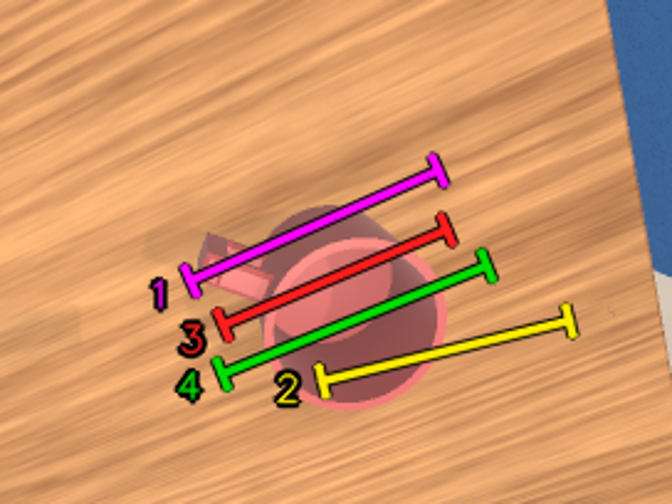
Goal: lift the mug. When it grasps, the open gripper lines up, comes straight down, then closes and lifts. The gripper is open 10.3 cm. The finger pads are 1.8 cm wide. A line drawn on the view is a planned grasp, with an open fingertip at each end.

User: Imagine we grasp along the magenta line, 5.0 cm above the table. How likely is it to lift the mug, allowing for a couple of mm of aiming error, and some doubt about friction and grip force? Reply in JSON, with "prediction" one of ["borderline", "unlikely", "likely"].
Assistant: {"prediction": "likely"}
